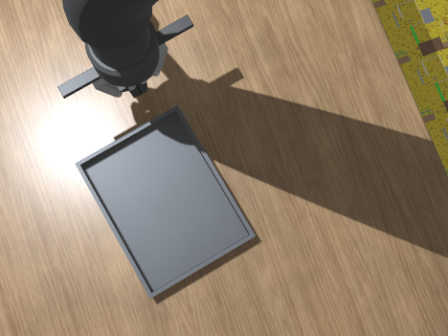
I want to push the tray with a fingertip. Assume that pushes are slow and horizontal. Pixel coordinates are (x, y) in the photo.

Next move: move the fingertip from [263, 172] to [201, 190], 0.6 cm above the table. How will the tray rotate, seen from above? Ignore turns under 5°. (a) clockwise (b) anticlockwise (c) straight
c
